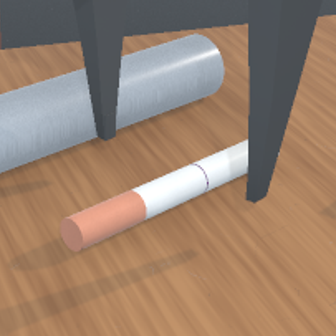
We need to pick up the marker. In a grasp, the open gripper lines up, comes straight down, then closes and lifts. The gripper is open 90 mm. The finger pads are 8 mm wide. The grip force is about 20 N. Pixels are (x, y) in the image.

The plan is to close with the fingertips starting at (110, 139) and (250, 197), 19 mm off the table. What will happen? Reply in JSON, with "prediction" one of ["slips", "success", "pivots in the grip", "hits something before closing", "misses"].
{"prediction": "misses"}
